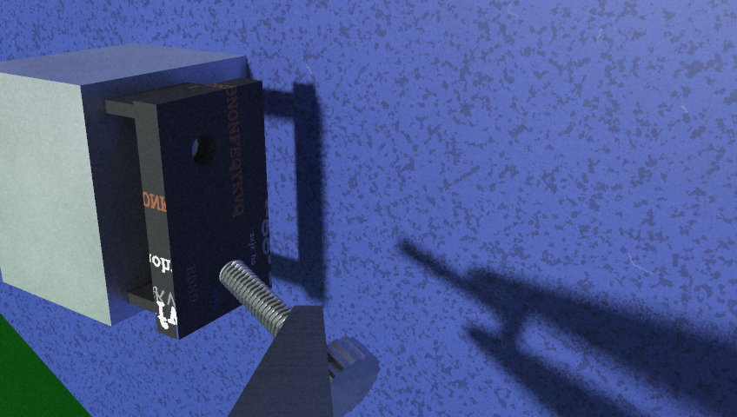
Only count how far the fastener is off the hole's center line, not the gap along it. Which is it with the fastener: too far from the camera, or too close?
Too close to the camera, 8 mm.
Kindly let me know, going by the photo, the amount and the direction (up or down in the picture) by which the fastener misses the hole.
Down, 23 mm
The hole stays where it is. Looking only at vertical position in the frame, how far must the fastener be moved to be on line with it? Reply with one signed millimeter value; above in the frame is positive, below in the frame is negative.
+23 mm
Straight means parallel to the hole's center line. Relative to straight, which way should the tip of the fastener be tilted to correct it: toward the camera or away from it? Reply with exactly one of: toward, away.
toward
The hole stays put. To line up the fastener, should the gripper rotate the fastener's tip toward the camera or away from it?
Rotate the tip 3.3° toward the camera.
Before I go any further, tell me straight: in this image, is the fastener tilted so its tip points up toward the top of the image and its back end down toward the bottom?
Yes
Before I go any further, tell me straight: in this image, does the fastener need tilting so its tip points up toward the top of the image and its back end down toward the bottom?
No
